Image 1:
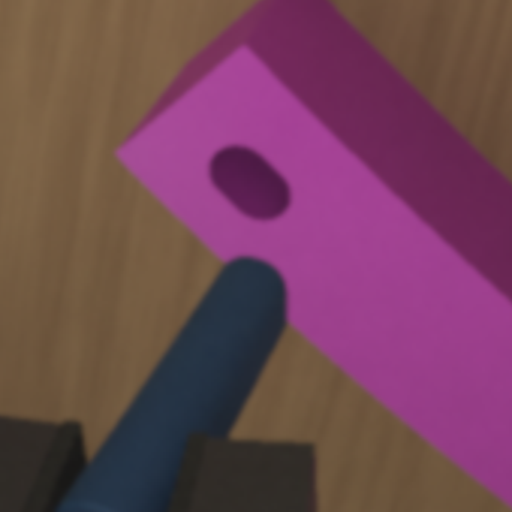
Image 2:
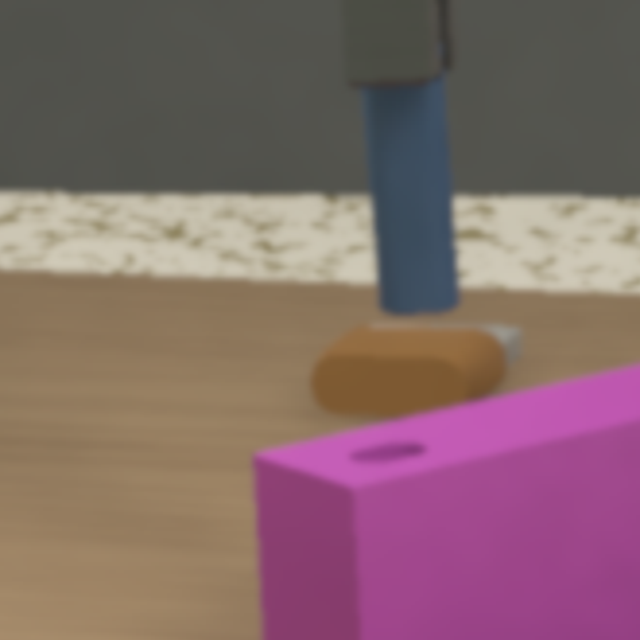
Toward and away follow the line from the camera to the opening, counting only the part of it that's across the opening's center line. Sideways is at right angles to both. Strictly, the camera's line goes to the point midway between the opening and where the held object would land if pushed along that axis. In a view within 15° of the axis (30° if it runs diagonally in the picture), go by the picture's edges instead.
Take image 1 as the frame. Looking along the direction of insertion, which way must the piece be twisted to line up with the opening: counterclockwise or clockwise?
counterclockwise
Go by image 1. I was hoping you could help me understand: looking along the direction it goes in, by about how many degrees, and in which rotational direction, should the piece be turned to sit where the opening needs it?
43.3° counterclockwise
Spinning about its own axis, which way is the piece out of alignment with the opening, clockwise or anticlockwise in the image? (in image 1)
It's out clockwise.
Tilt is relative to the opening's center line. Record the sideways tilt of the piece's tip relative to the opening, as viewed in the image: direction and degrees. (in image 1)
Right, 4.2°
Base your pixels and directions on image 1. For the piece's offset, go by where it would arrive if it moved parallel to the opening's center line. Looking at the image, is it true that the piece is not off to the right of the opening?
No
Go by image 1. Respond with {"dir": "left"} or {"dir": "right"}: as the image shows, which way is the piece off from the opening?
{"dir": "right"}
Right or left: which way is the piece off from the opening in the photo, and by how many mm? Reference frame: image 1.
Right, 5.6 mm
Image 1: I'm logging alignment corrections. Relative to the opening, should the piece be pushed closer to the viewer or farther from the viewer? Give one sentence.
It should be pushed closer to the viewer.
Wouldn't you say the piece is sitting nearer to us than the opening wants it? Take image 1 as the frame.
No
